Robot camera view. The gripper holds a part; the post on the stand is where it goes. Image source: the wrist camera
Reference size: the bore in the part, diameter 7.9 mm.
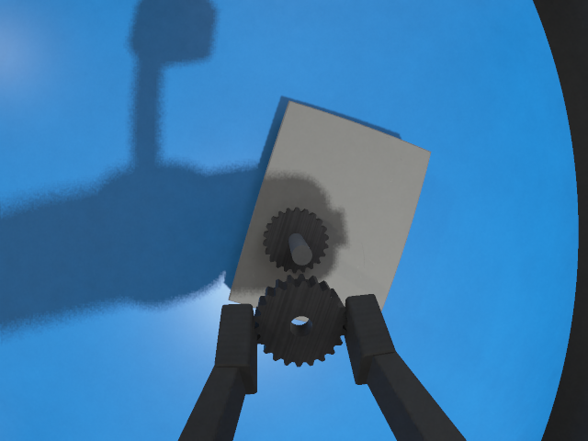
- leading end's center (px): (299, 315)
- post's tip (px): (302, 255)
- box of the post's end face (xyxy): [292, 245, 312, 265]
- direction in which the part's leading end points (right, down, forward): [-0.05, -0.06, 1.00]
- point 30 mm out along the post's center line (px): (310, 274)
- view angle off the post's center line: 11 degrees
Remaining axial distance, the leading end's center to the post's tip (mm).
Hard to tell when looking along the axis: about 0 to 13 mm. A look from the side would settle it.
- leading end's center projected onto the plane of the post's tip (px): (298, 312)
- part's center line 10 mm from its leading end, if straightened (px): (301, 325)
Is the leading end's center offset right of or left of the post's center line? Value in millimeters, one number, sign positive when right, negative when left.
-6.8
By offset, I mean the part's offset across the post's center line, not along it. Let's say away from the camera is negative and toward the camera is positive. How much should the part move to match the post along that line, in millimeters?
+21.8 mm
